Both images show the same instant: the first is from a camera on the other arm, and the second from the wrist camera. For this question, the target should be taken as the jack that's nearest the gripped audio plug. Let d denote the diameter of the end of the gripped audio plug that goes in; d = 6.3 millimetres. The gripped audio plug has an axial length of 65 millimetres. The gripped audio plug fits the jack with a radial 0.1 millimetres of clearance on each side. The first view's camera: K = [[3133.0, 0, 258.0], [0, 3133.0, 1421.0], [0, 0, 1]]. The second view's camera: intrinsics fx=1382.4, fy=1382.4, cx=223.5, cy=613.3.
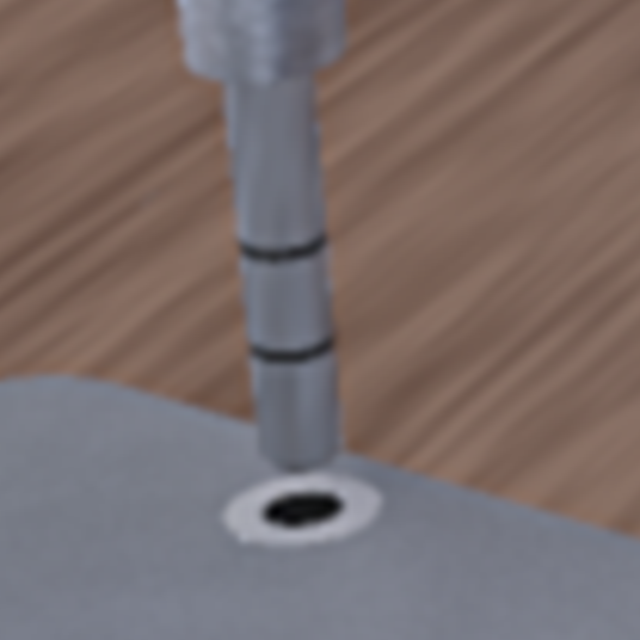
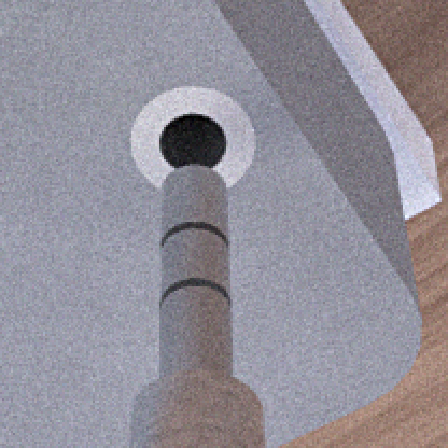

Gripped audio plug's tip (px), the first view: (302, 458)
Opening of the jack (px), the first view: (302, 509)
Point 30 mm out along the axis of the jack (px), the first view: (261, 106)
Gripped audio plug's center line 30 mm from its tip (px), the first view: (266, 50)
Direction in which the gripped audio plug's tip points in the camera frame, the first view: [0.09, 0.72, 0.69]
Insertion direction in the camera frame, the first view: [0.11, 0.75, 0.65]
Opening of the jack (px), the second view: (193, 143)
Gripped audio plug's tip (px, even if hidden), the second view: (194, 186)
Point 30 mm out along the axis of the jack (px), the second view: (195, 349)
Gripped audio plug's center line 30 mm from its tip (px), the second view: (197, 418)
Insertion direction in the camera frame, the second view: [-0.02, -0.78, 0.62]
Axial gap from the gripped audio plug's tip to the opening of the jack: 4.7 mm
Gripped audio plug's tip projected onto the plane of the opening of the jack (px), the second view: (193, 158)
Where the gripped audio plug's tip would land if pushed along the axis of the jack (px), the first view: (308, 517)

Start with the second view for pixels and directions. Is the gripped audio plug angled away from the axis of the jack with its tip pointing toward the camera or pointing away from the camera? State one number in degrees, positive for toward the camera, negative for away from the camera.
3

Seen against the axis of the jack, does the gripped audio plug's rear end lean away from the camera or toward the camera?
Away

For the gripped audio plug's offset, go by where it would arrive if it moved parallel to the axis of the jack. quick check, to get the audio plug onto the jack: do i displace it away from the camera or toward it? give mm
toward the camera, 1.6 mm
